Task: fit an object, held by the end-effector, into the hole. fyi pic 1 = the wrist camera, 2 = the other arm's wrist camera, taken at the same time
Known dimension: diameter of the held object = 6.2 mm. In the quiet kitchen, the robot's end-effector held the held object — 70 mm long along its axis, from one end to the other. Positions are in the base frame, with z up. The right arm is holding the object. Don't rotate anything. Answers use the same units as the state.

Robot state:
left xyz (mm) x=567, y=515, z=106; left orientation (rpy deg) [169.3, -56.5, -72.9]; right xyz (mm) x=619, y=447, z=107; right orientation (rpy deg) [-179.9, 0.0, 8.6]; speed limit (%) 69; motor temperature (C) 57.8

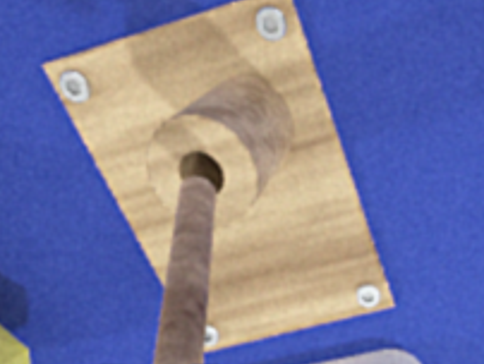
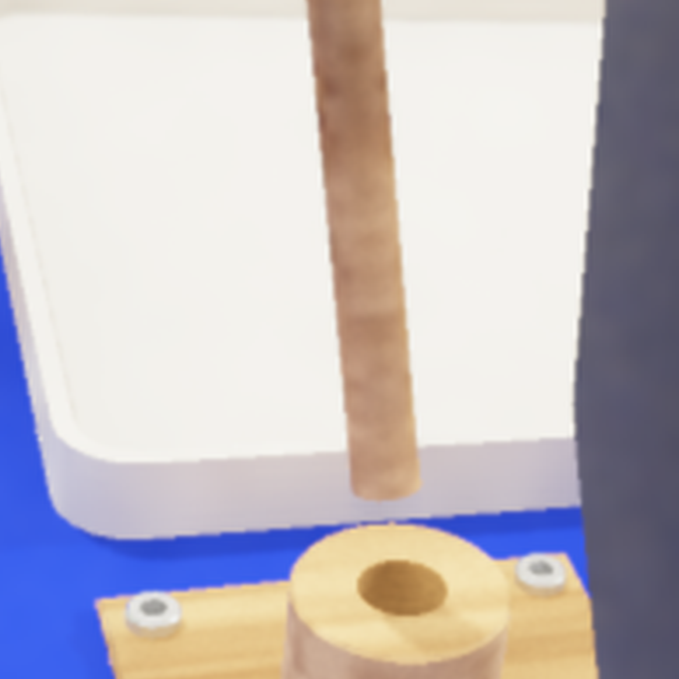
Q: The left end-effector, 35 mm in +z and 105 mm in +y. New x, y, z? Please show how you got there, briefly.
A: Now at x=567, y=515, z=106
Move by x=0, y=105, z=35
x: 567 + 0 = 567
y: 515 + 105 = 620
z: 106 + 35 = 141
So: x=567, y=620, z=141
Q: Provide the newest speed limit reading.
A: 69%
